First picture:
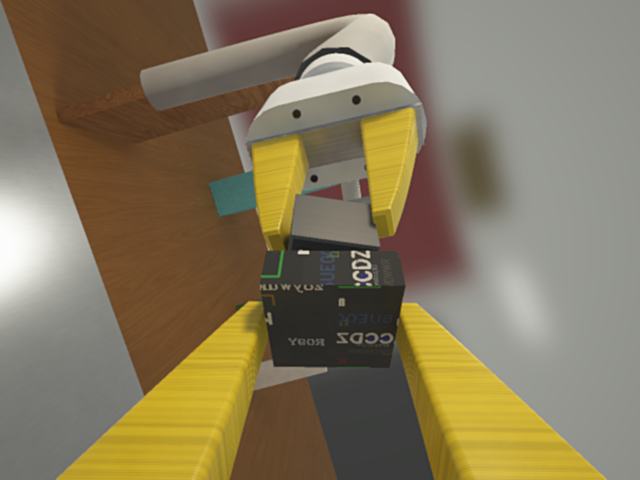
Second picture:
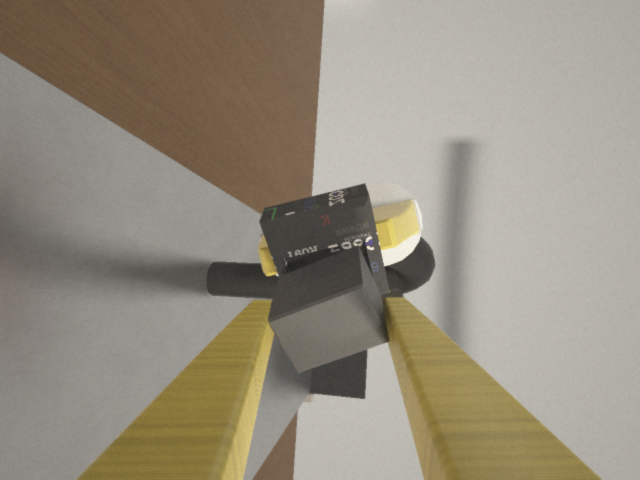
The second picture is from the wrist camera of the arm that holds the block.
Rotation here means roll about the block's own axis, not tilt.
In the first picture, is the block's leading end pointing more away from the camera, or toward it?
toward
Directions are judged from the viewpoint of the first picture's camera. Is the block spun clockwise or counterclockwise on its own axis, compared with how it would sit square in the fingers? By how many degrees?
clockwise, 23°
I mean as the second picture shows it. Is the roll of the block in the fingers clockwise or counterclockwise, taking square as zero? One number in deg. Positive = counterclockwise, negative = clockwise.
23
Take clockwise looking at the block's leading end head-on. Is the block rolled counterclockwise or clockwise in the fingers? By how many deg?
clockwise, 23°
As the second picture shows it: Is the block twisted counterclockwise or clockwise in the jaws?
counterclockwise
